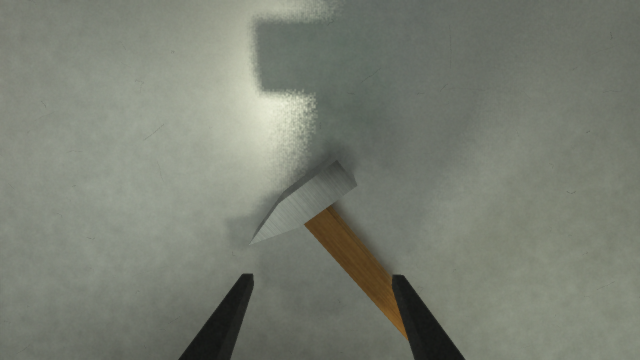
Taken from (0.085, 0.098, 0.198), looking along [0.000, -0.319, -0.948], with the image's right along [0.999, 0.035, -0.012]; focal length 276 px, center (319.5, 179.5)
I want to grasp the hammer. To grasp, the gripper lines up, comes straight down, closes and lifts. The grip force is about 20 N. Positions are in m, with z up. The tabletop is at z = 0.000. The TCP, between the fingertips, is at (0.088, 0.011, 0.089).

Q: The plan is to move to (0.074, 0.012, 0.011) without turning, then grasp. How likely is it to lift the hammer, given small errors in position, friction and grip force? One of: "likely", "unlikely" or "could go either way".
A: could go either way

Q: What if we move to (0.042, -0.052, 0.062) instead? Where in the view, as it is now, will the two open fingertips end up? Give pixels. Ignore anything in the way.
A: (195, 330) and (297, 331)

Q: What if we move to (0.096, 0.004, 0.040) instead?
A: (283, 239) and (384, 240)
